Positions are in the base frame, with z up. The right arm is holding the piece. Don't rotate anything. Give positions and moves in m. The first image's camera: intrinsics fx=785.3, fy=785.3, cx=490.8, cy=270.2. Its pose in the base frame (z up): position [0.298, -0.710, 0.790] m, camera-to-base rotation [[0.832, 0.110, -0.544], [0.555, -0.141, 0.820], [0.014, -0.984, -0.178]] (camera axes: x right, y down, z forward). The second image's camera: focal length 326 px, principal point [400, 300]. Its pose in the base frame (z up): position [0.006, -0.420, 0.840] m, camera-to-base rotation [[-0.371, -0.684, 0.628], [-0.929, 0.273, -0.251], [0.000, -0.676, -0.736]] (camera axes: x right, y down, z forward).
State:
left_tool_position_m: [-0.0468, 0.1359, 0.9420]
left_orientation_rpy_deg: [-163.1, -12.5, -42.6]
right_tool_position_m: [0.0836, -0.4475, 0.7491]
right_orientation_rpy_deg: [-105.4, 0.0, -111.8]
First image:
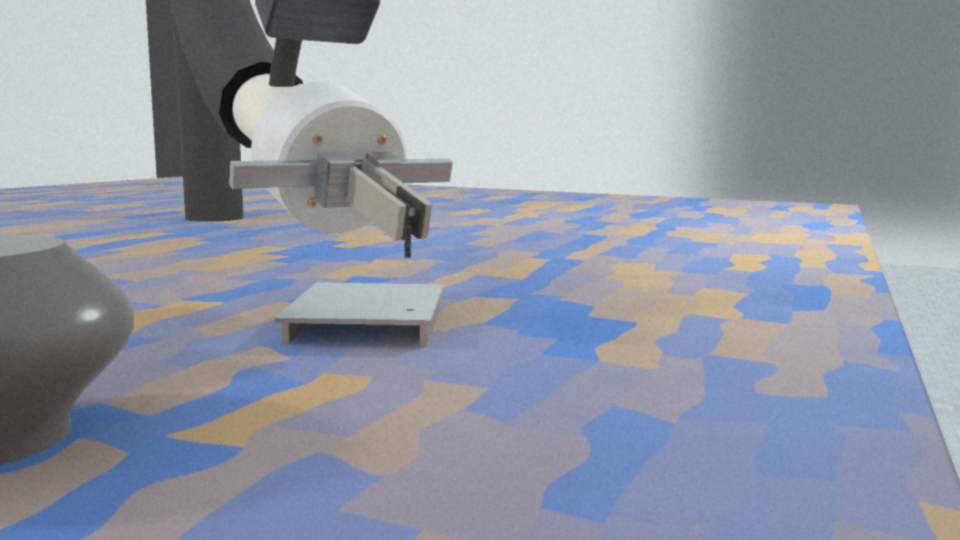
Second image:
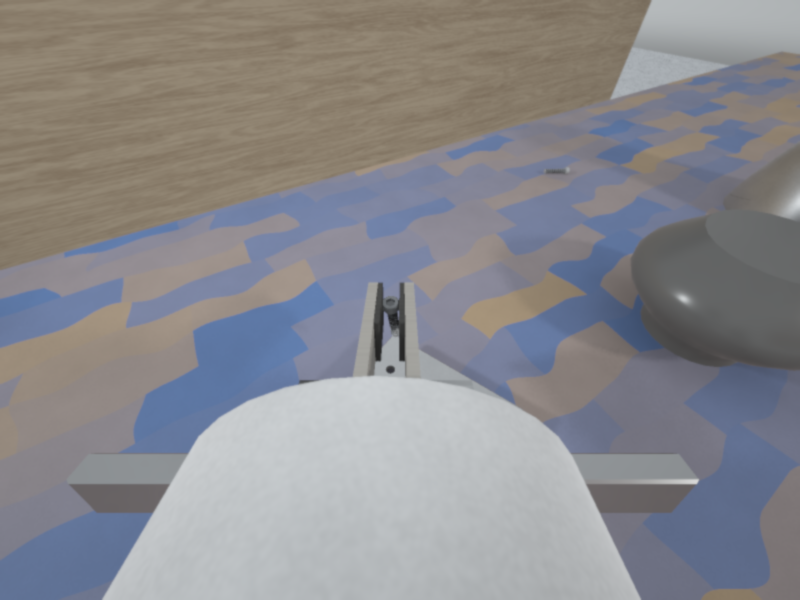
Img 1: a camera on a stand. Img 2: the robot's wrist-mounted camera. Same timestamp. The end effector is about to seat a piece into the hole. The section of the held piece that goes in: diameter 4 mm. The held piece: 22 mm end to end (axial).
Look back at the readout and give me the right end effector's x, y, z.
[0.0836, -0.4475, 0.7491]
